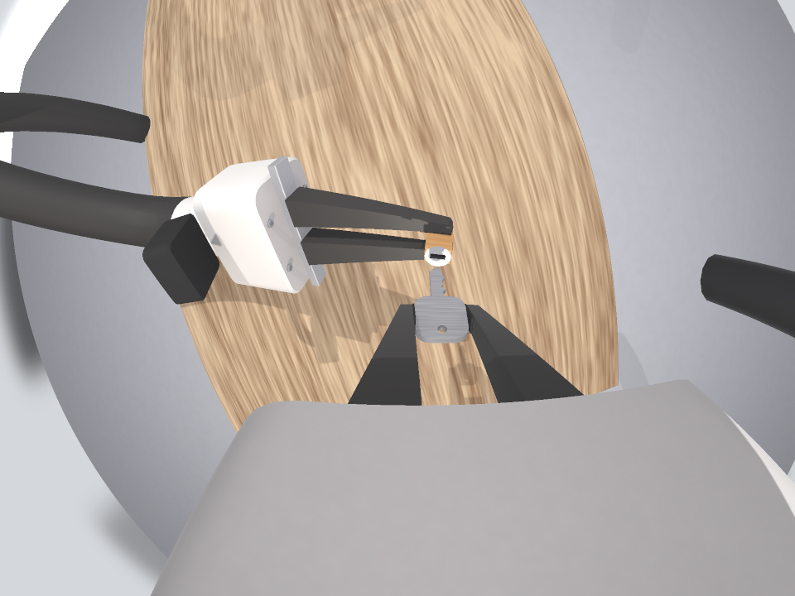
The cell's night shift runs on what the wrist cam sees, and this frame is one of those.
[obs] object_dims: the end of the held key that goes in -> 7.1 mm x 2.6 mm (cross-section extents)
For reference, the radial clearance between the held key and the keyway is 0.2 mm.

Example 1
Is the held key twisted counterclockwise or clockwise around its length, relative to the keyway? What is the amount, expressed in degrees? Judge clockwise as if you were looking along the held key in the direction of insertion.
0°
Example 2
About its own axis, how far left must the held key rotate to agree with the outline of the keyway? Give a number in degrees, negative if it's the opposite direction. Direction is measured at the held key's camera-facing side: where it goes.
0
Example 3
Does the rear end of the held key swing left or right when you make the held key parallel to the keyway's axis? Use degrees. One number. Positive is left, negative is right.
8
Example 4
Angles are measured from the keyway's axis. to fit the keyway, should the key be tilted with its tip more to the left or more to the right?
right
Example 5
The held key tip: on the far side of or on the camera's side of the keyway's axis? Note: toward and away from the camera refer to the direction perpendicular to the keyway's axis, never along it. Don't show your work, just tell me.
Far side
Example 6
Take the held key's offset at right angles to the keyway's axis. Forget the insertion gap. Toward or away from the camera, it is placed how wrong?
Too far away from the camera
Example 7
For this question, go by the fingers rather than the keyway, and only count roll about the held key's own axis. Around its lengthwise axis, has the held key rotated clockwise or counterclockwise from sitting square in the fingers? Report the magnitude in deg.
0°
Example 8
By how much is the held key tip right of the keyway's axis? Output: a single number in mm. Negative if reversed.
-0.1
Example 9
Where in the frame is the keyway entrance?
(437, 256)
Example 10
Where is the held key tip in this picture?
(436, 269)
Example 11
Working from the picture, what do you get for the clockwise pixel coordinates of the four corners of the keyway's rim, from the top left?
(430, 253), (445, 255), (445, 259), (429, 258)
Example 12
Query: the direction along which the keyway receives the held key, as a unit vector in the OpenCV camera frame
[0.15, -0.75, 0.65]
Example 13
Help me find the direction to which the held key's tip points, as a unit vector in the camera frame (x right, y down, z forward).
[0.01, -0.76, 0.65]
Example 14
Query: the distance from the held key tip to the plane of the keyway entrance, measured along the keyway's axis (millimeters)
5.1 mm
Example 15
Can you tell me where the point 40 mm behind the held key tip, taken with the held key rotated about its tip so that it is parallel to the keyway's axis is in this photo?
(429, 337)
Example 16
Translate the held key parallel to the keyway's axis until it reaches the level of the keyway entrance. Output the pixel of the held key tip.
(436, 262)
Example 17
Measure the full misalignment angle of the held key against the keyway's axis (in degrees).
8°
